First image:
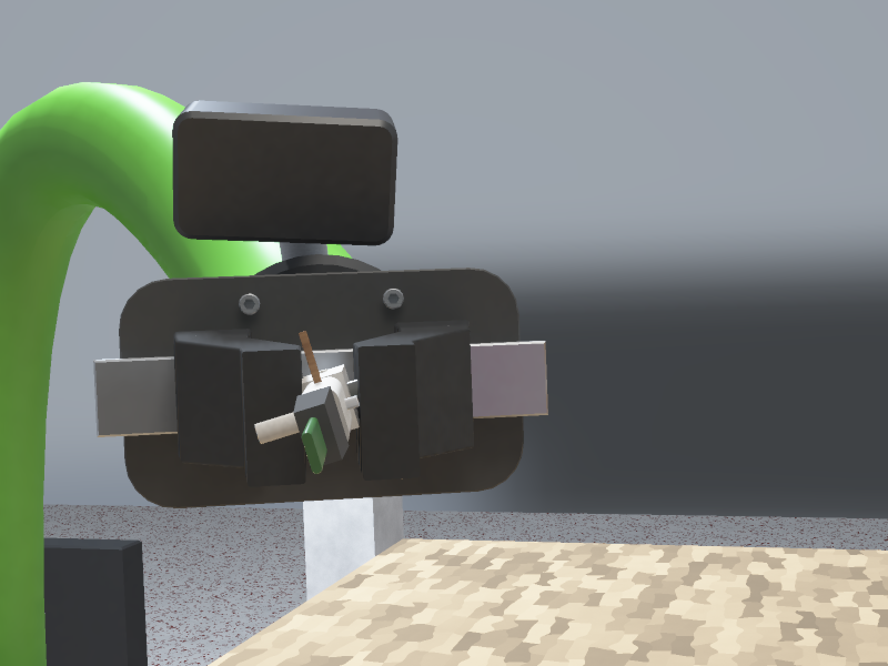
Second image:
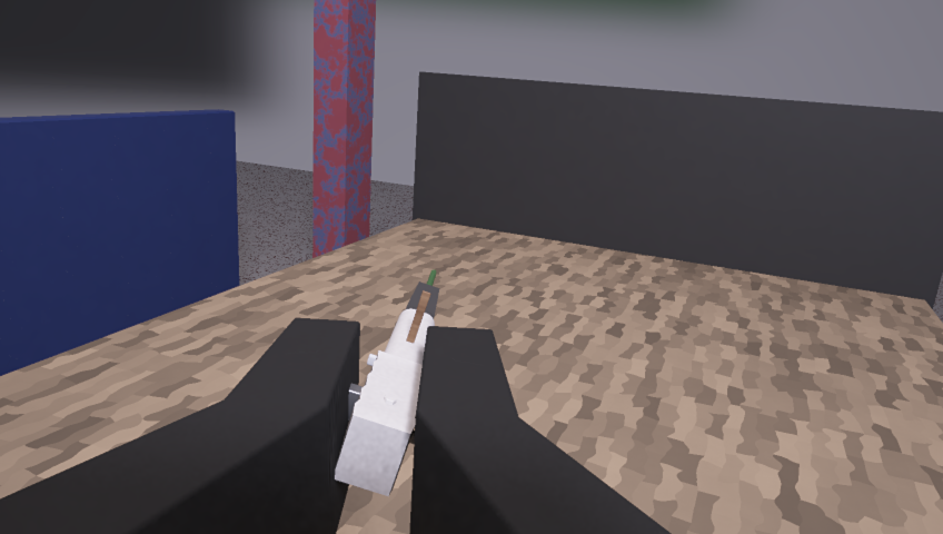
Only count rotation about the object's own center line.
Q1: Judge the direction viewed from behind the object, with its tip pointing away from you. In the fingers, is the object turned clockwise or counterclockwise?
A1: Clockwise
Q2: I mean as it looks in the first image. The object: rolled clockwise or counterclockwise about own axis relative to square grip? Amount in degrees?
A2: Counterclockwise, 15°
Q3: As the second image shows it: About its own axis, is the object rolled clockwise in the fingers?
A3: Yes
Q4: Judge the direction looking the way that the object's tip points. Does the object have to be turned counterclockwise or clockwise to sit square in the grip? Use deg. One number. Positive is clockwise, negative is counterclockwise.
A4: -15
